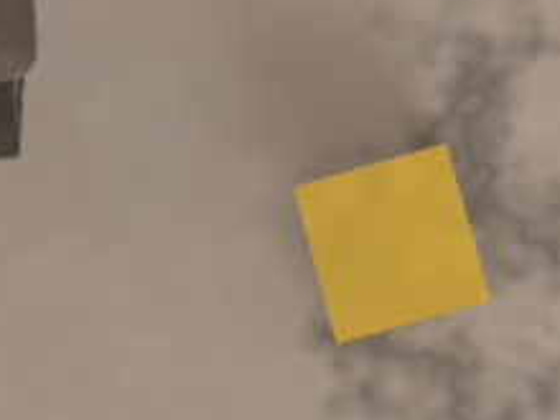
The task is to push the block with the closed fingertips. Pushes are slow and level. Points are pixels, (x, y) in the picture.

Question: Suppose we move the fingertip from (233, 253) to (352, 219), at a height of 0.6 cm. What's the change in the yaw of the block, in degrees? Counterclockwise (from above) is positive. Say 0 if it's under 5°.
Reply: -11
